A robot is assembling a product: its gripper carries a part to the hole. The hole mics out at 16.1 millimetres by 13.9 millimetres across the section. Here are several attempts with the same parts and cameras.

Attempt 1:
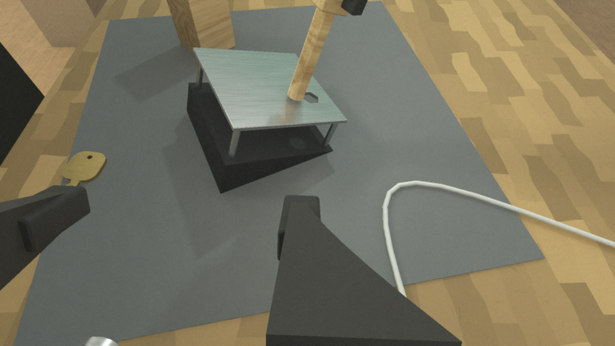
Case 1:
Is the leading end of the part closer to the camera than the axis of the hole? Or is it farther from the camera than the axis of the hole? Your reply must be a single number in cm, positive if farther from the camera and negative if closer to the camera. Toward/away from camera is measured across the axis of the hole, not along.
-1.0
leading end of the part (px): (294, 96)
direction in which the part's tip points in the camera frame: [-0.33, 0.69, 0.65]

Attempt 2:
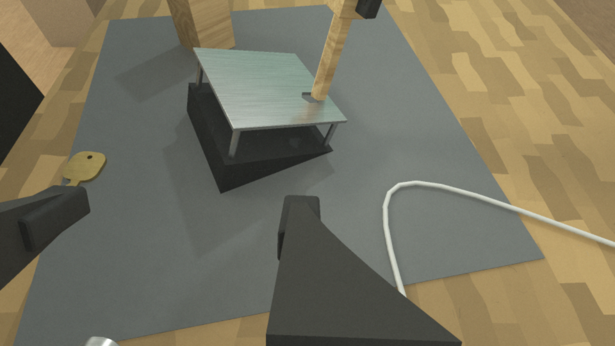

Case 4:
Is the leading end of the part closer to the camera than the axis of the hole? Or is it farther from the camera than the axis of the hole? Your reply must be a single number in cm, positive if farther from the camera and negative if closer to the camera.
+0.4
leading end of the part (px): (318, 96)
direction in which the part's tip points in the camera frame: [-0.23, 0.65, 0.72]
